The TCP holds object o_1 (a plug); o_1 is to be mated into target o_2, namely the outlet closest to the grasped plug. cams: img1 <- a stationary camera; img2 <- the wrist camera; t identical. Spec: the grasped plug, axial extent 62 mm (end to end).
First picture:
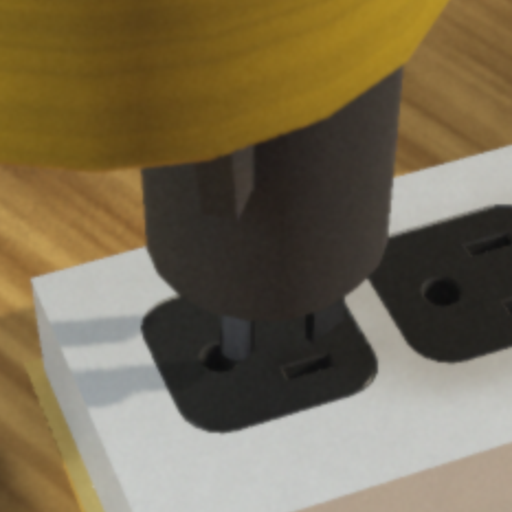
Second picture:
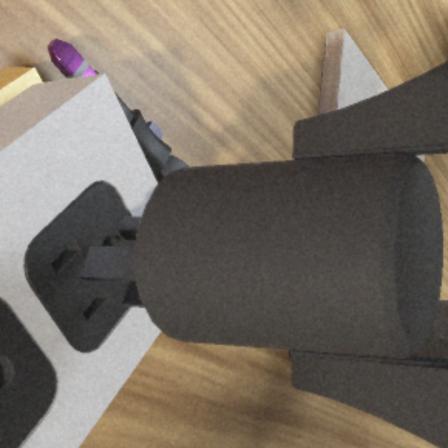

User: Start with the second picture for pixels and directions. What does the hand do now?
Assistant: Roll the plug 25° clockwise, as seen from its rear end. Shift the plug 2.3 mm down in the image and 1.9 mm farther from the camera. Then slide it straight in.
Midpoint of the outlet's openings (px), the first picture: (258, 345)
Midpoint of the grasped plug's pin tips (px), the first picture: (266, 327)
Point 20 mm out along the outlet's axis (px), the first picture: (258, 245)
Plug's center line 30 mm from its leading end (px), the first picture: (267, 163)
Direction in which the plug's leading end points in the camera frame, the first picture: [0.01, 0.60, 0.80]
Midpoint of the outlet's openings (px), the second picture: (96, 265)
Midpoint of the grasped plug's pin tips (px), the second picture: (116, 254)
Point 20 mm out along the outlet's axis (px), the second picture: (176, 266)
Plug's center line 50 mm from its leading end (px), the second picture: (353, 255)
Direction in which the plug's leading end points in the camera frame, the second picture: [-0.91, -0.01, 0.42]
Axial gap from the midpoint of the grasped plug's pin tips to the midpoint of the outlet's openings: 6.8 mm
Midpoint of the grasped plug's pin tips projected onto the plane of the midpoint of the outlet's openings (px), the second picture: (89, 254)
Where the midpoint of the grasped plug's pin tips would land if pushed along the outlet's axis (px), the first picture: (265, 359)
